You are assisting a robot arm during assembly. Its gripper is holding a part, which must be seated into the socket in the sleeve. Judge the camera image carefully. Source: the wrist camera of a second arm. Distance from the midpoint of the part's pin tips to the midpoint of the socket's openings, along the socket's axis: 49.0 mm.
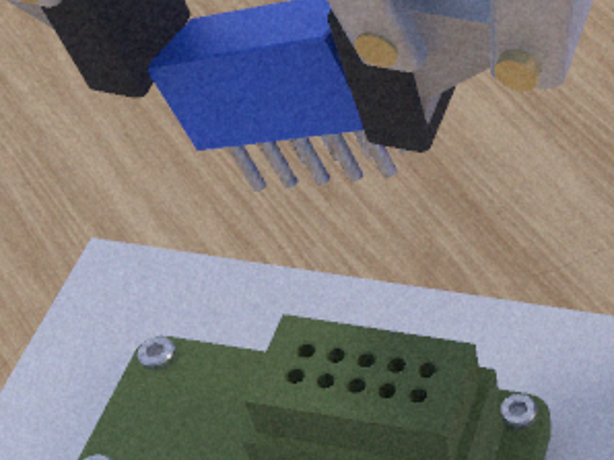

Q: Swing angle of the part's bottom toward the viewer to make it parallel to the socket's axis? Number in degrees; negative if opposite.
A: -17
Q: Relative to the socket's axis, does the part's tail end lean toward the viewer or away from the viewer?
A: Away
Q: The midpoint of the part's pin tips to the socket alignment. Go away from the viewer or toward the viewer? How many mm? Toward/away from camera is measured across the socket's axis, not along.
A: Away, 4.5 mm
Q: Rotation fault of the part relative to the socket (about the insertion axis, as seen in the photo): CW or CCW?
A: CW
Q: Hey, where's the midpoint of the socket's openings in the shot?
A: (361, 372)
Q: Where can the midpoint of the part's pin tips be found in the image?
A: (331, 168)
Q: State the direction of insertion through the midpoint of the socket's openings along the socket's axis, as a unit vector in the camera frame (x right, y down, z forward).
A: [0.02, 0.61, 0.80]
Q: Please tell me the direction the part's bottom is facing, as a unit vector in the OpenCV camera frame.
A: [0.32, 0.72, 0.61]
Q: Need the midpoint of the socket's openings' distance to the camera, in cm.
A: 21.0 cm
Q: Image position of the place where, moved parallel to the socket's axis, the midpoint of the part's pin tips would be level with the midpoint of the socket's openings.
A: (390, 387)
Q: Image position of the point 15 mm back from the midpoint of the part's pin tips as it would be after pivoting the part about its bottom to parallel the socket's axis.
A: (308, 79)
